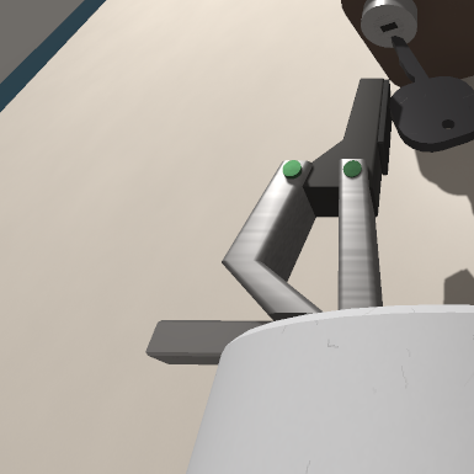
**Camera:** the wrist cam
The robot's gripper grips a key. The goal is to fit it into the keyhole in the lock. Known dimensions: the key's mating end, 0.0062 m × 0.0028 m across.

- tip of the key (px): (393, 39)
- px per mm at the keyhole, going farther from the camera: 1.9

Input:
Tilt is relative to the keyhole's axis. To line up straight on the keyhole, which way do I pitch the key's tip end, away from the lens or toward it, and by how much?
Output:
Toward the lens, 12°

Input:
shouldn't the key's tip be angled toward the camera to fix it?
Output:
yes
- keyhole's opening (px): (389, 27)

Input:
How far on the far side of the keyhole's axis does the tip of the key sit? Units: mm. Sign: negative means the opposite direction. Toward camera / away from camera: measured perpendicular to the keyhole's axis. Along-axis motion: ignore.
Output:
3

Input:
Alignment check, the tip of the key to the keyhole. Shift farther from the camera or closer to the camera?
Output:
closer
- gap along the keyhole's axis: 3 mm

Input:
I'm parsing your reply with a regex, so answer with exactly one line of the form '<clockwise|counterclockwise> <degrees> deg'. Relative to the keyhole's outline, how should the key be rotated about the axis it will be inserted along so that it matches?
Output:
counterclockwise 22 deg

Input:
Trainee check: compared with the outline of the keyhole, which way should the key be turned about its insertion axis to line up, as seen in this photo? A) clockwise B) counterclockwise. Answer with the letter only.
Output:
B

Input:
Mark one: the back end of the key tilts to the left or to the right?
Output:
right

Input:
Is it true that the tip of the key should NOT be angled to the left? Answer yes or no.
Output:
yes
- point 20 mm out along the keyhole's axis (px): (385, 62)
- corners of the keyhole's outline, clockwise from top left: (379, 26), (394, 21), (398, 27), (383, 32)
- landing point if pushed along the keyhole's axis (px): (393, 33)
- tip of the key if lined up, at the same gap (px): (388, 32)
